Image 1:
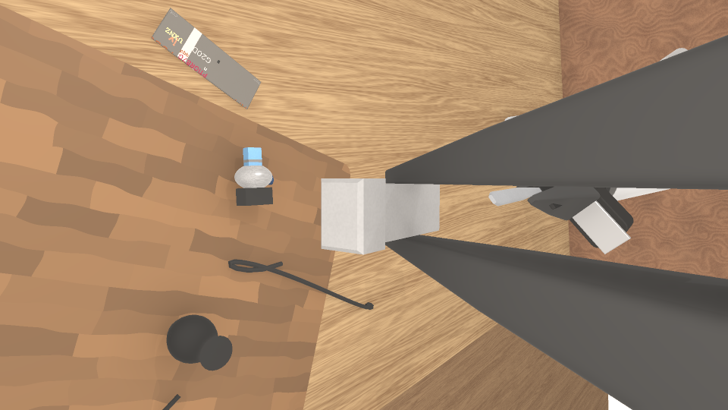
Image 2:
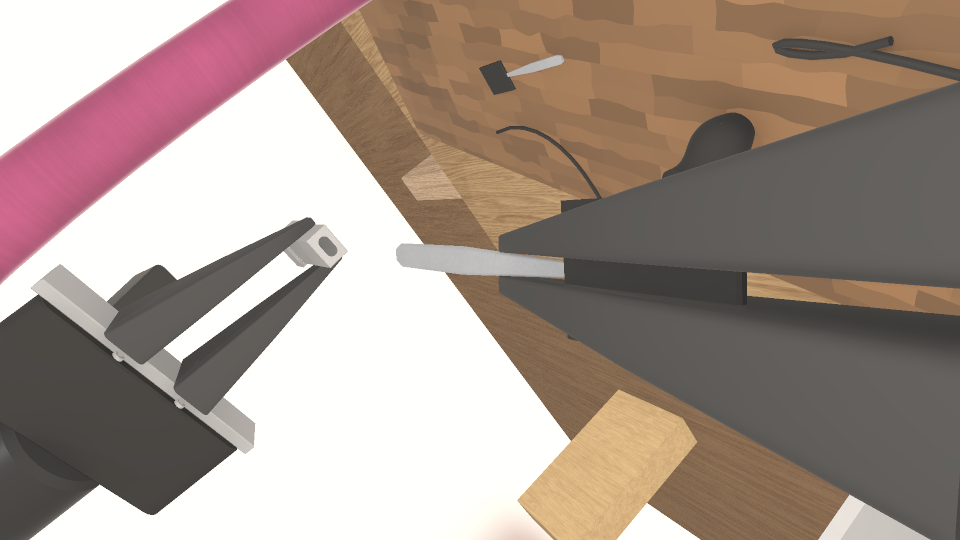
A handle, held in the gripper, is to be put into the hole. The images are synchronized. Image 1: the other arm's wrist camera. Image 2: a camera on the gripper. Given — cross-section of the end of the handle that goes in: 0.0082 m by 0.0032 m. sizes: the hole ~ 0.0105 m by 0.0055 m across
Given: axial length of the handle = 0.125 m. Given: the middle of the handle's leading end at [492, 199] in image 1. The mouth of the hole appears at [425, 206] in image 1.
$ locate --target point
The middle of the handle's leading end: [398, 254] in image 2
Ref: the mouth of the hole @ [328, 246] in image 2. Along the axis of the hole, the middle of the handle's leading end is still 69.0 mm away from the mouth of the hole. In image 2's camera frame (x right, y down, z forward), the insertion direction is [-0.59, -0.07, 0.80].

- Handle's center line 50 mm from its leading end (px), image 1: [523, 193]
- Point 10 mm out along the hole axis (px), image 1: [437, 204]
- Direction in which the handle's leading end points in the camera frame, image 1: [-0.62, 0.09, -0.78]
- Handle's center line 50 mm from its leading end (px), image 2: [477, 261]
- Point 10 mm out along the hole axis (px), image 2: [336, 247]
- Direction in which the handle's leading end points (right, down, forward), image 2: [-0.55, -0.07, 0.83]
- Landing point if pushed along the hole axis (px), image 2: [326, 247]
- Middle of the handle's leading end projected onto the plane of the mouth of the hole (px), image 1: [427, 206]
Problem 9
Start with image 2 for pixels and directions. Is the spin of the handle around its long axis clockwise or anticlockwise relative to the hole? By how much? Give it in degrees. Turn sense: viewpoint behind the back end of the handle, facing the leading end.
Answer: Clockwise, 37 degrees
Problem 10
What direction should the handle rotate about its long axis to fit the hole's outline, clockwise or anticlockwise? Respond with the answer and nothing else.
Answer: Anticlockwise
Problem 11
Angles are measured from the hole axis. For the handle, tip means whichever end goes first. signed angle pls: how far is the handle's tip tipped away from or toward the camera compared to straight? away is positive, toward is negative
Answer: +3°
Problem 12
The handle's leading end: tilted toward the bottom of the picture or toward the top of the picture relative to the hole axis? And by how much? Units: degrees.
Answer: 0 degrees
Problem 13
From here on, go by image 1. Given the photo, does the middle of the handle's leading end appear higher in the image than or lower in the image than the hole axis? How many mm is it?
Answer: Lower, 0.1 mm
